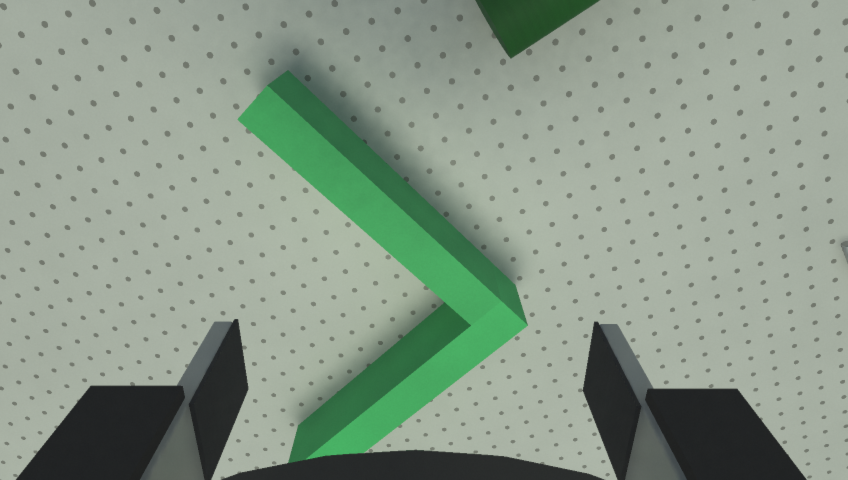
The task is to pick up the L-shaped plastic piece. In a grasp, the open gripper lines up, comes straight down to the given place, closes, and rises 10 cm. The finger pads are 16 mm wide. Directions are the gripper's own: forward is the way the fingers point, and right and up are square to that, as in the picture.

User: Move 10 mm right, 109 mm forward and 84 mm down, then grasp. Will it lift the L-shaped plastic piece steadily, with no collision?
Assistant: Yes.
